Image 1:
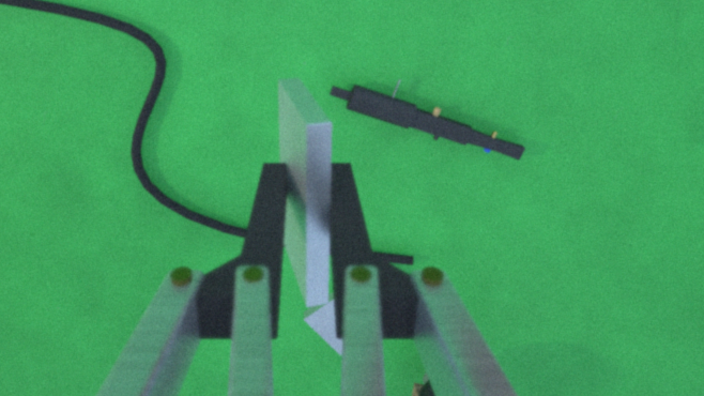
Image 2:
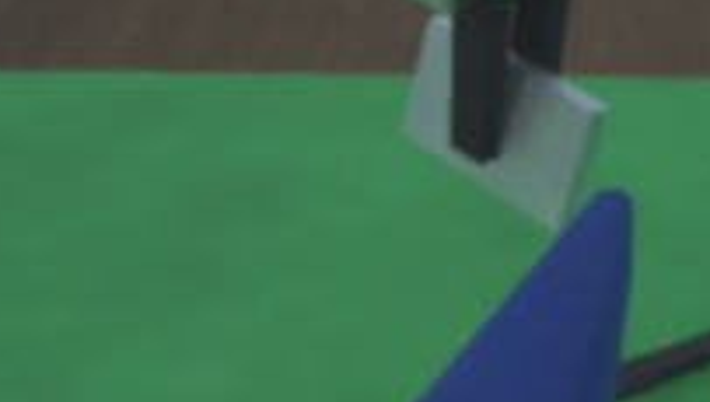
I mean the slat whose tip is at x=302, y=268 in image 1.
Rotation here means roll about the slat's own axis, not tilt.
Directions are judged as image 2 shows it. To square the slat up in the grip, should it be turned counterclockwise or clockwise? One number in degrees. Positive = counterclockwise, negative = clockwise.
14.6
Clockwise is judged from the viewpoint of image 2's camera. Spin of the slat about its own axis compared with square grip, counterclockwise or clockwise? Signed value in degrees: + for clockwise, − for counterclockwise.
14.6
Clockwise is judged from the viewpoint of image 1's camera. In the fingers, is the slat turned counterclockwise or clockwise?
counterclockwise
